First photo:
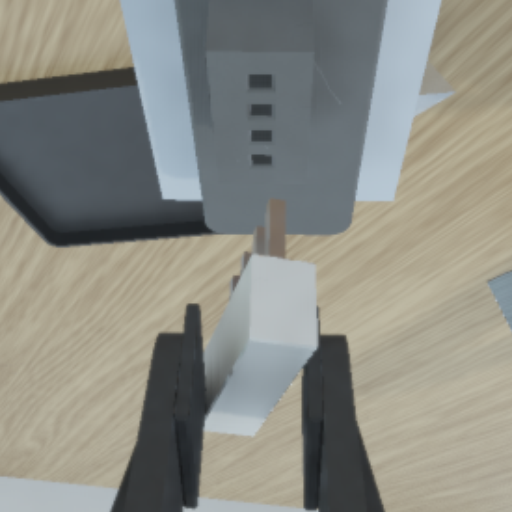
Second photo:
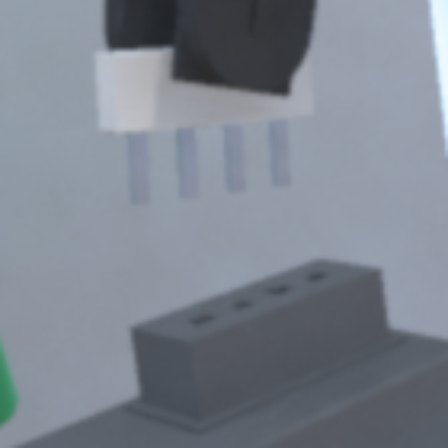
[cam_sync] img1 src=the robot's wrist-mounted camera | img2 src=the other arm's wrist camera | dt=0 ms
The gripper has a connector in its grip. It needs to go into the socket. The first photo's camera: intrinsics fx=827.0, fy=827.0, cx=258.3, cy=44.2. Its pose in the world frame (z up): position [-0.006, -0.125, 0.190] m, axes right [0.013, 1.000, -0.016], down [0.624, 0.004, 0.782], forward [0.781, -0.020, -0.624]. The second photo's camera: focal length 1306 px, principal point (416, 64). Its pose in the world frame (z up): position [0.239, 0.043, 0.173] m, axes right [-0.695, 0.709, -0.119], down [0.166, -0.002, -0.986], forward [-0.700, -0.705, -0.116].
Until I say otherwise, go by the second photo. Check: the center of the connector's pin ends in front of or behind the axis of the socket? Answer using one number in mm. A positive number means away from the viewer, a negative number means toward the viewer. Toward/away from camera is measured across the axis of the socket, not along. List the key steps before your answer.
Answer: The second photo: leading end at (213, 194), socket at (260, 296)
The first photo: leading end at (255, 243), socket at (261, 125)
Let g be the gap along the axis, d the offset away from the second photo's camera, and s the offset to the right in the second photo
s ≈ -5.3 mm
In the second photo it looks 17.2 mm out along the axis: 0.96 g + 0.27 d = 17.2
In the first photo it looks -0.6 mm across the axis (right is positive): -0.82 d + 0.57 s = -0.6
Solving: g = 18.7 mm, d = -3.0 mm
Final answer: -3.0

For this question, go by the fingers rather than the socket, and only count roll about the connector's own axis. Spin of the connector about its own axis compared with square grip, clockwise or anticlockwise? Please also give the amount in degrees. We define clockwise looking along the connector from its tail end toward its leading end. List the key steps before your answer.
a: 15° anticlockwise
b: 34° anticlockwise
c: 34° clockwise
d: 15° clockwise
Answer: Across its leading end, its midline runs from (133, 204) to (288, 185)
Square in the fingers, that would run from (143, 206) to (277, 183)
So it's rolled about 15° clockwise
Final answer: d

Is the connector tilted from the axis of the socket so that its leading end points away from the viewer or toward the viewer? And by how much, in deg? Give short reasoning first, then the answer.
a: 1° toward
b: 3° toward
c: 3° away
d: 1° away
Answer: If it were straight, the connector would be seen about 79° from end-on
It's seen about 82° from end-on
Its tail end leans 82 - 79 = 3° away from the viewer, so its leading end points toward the viewer
Final answer: b

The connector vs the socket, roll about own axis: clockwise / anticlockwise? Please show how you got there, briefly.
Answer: Across its leading end, its midline runs from (133, 204) to (288, 185)
Matched to the socket, that would run from (143, 206) to (277, 183)
So it's rolled about 15° clockwise
Final answer: Clockwise

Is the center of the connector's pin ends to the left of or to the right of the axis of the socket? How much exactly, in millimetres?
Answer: Left, 5.3 mm

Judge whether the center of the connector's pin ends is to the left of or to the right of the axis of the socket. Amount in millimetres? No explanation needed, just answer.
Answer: Left, 5.3 mm

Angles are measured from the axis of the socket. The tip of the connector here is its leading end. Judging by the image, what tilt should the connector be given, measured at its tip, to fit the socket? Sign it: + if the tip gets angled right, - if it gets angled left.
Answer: 5°

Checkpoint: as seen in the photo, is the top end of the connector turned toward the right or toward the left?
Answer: right
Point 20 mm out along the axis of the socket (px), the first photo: (259, 234)
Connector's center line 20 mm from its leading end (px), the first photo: (252, 366)
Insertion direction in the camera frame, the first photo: [0.02, -0.78, 0.62]
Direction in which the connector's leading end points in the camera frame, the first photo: [0.02, -0.72, 0.70]
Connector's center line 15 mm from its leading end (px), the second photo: (207, 101)
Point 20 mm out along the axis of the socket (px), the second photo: (244, 178)
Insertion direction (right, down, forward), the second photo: [0.12, 0.99, 0.12]
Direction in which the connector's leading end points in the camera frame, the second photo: [0.05, 1.00, 0.04]
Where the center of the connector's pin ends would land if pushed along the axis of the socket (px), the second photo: (229, 306)
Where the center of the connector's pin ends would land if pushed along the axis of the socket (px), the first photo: (257, 144)

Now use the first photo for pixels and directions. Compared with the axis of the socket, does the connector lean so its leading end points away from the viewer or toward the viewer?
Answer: Away

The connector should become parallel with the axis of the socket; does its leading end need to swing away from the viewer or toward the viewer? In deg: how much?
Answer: Toward, 6°
